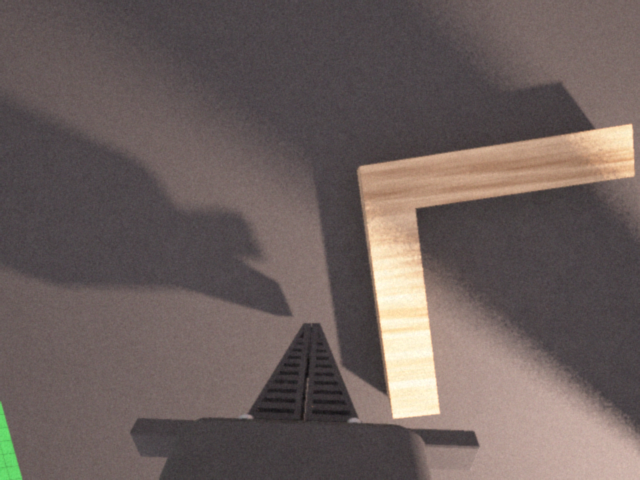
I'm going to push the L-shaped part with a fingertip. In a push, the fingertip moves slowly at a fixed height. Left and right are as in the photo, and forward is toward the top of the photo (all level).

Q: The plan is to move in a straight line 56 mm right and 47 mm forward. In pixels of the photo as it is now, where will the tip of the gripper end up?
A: (436, 234)

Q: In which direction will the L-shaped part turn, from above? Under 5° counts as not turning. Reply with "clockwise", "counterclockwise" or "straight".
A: straight
